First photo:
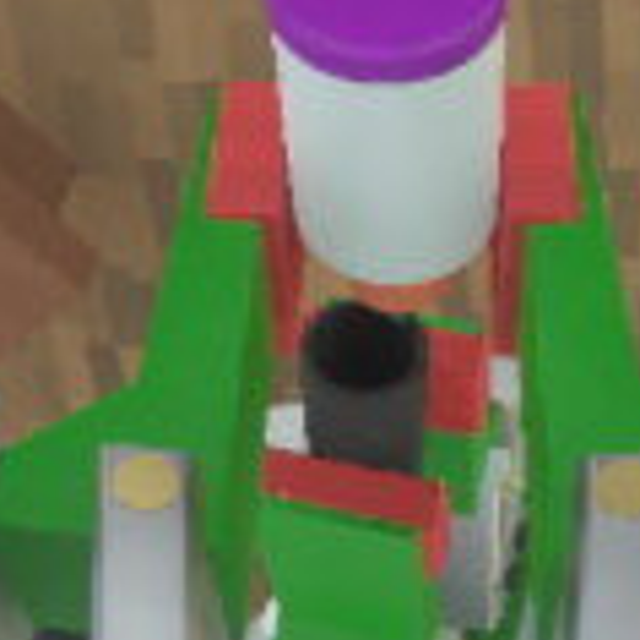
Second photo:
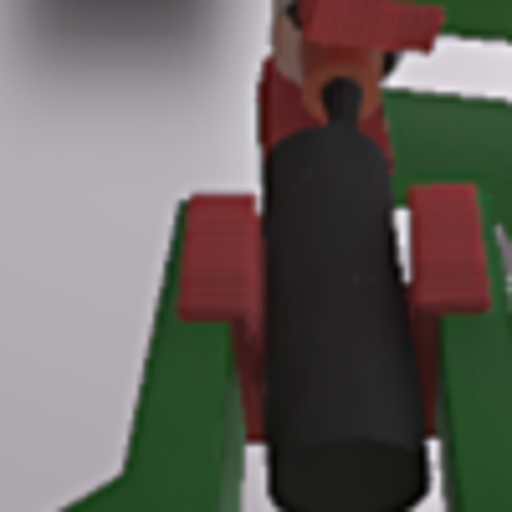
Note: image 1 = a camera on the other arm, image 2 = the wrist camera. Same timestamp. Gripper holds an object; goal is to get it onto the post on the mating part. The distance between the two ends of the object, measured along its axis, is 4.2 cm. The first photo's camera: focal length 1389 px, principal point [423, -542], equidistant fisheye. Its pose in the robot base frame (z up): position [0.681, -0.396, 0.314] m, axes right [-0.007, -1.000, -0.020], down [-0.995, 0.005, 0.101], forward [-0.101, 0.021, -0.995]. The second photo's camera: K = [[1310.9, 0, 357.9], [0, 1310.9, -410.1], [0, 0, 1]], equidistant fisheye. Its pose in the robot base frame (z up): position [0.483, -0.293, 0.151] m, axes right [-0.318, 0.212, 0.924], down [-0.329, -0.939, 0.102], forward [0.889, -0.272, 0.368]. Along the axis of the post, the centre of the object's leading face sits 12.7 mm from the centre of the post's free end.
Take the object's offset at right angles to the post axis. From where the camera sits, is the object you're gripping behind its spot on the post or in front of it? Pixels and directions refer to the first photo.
Behind
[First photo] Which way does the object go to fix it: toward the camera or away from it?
Toward the camera, 3.6 mm.
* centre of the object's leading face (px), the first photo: [365, 346]
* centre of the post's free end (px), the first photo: [400, 308]
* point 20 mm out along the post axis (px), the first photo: [405, 405]
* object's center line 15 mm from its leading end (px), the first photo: [365, 413]
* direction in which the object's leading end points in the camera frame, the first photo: [0.03, -0.93, -0.36]
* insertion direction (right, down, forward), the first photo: [-0.01, -0.93, -0.38]
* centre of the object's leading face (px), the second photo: [325, 172]
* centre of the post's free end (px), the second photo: [343, 129]
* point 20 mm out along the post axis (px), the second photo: [350, 249]
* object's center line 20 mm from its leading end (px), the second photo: [335, 303]
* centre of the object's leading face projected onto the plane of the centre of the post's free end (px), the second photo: [322, 98]
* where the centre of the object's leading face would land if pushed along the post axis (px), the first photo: [359, 280]
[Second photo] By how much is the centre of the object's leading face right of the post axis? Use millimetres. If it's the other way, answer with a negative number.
-2.2
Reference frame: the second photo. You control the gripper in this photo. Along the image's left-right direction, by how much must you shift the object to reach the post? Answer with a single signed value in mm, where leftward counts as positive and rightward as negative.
-2.2 mm
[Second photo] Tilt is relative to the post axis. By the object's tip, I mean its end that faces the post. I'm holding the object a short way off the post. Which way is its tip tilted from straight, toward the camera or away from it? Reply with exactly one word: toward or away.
away
